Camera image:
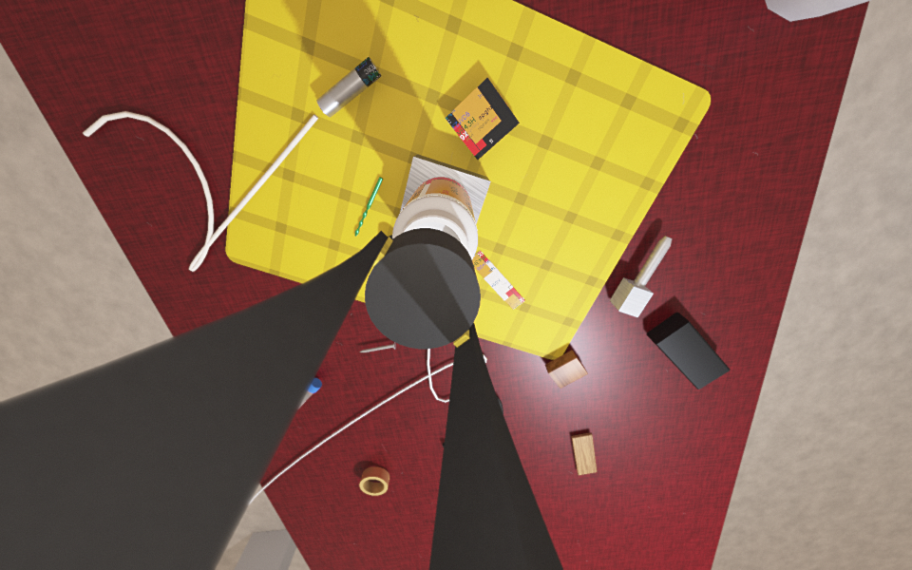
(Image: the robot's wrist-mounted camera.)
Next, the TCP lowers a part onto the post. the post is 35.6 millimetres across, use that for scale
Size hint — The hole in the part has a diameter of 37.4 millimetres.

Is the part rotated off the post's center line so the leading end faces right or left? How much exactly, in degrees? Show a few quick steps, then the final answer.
Leading end at (425, 276)
20 mm back along its center line: (423, 295)
If it were straight, that would be at (421, 297)
The difference has a component of 1.9 px right
At about 2.76 px/mm, that's 1.9 / 2.76 = 0.7 mm
Its tail end leans asin(0.7 / 20) = 2° that way, so its leading end points left
Answer: 2° left
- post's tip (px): (433, 250)
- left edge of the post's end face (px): (399, 243)
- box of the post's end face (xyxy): [399, 217, 467, 282]
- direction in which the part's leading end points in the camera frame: [-0.04, -0.38, 0.92]
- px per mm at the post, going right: 2.0
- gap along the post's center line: 29.8 mm
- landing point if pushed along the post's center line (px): (430, 252)
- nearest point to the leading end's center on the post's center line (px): (428, 273)
